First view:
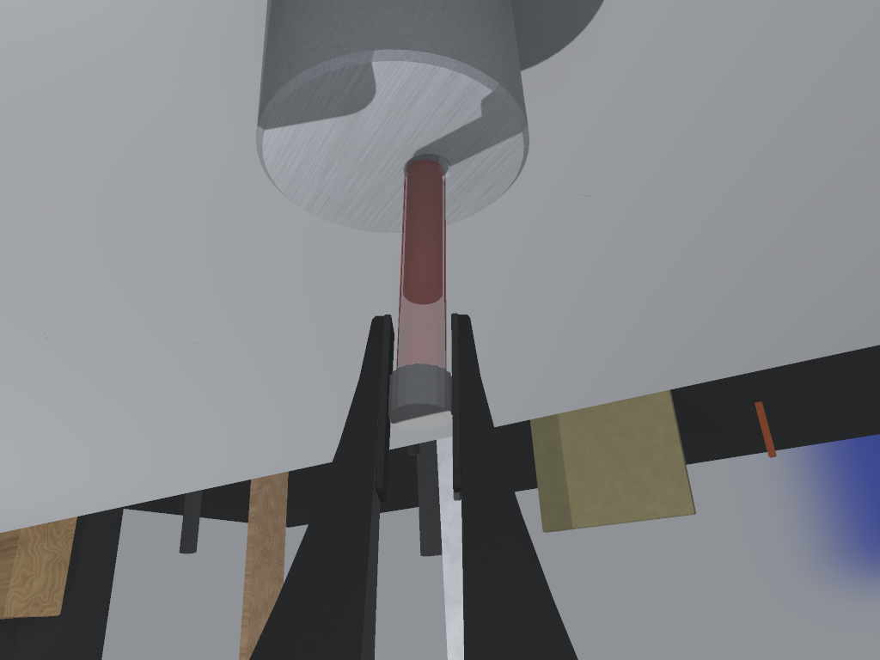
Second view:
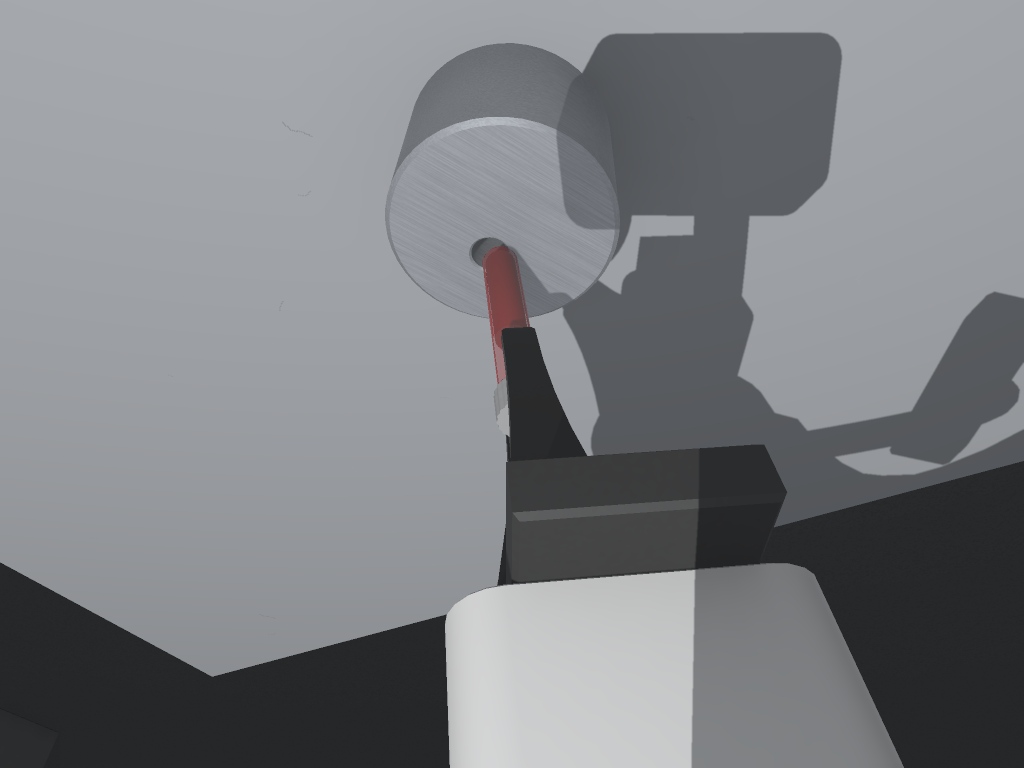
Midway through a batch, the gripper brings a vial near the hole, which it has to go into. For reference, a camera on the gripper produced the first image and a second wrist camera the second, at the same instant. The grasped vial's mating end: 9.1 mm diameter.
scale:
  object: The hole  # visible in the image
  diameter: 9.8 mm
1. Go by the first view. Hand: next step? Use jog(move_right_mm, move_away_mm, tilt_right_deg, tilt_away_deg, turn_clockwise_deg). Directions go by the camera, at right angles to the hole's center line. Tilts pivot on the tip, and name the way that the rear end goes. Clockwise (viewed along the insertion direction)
jog(0.6, 2.8, 3, 8, 0)
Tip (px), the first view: (425, 172)
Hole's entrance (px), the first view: (427, 169)
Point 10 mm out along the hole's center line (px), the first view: (429, 206)
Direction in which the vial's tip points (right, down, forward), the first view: [0.00, -0.85, 0.53]
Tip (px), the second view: (499, 260)
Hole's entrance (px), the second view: (489, 254)
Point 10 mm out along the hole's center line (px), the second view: (487, 277)
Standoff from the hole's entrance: 3.0 mm
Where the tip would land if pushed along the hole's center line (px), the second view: (500, 253)
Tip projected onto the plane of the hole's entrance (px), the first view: (424, 161)
